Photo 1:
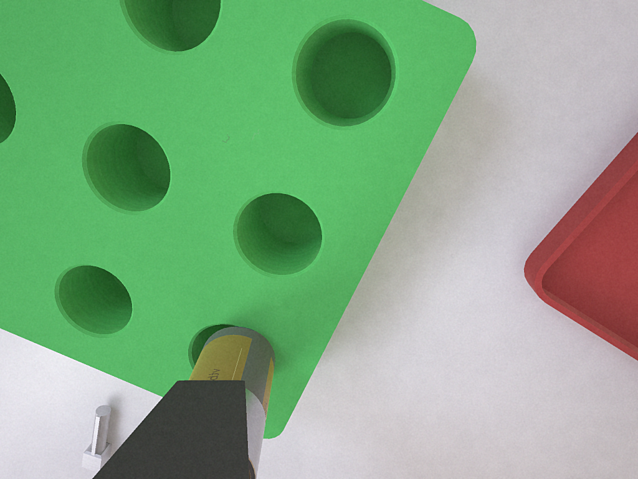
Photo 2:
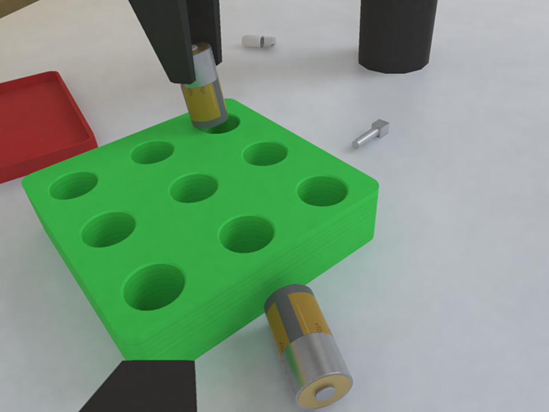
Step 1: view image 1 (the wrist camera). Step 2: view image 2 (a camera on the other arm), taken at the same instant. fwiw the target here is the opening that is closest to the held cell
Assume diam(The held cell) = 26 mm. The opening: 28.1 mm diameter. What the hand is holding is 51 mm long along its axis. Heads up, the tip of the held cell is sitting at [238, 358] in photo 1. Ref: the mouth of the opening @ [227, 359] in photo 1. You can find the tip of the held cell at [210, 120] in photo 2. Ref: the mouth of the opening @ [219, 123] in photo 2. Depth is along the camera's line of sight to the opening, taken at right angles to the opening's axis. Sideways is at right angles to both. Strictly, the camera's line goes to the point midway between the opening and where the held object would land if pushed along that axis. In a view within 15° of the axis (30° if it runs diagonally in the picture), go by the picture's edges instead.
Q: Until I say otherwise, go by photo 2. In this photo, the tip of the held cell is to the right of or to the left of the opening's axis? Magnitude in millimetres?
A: left, 6 mm
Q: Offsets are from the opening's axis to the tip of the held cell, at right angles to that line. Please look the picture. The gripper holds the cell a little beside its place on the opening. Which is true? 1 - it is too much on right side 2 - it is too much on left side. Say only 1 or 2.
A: 2
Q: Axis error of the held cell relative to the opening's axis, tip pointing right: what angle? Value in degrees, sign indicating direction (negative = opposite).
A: 6
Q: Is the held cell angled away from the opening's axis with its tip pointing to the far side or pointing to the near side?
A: near side
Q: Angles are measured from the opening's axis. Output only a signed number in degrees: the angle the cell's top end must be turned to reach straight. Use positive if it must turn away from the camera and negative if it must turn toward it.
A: -3
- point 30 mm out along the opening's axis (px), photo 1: [196, 419]
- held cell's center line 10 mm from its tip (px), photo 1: [233, 375]
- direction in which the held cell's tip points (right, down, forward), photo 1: [0.00, -0.32, 0.95]
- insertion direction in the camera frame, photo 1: [0.12, -0.34, 0.93]
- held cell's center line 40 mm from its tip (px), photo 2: [194, 64]
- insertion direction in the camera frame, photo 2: [0.06, 0.77, 0.63]
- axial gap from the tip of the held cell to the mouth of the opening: 3 mm
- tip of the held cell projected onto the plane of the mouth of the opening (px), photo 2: [210, 123]
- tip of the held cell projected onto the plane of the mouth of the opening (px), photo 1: [241, 353]
